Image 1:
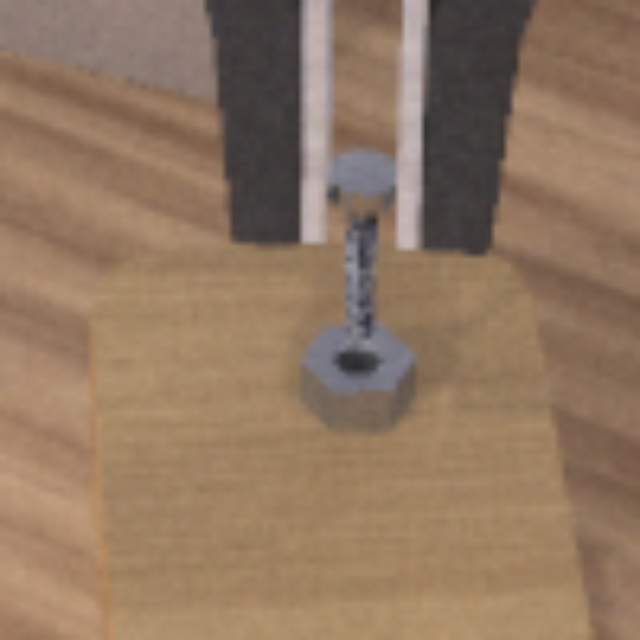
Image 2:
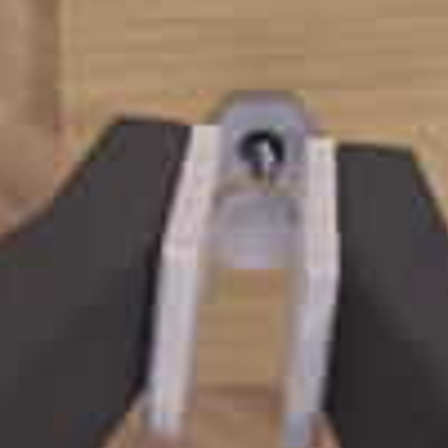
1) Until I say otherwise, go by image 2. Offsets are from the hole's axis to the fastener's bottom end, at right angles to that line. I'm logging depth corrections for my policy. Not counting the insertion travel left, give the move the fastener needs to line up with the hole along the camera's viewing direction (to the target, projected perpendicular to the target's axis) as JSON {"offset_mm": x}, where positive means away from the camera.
{"offset_mm": 0.8}

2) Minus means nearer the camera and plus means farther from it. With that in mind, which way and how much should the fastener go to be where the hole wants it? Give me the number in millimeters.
+0.8 mm
